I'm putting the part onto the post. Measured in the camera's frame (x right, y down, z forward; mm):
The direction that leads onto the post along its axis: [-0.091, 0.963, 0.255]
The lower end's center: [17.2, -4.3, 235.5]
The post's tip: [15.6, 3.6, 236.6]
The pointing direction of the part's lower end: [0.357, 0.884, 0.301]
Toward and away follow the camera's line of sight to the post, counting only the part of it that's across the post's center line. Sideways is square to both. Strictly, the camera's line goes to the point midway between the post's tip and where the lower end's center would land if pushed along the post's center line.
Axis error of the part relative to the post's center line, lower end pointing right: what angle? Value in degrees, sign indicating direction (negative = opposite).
26
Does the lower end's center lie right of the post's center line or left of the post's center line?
right
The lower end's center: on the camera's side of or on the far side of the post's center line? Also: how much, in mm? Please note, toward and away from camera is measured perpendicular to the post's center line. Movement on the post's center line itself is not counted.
far side, 1 mm
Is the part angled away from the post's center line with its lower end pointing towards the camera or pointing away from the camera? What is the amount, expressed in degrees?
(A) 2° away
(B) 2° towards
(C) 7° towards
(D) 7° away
D
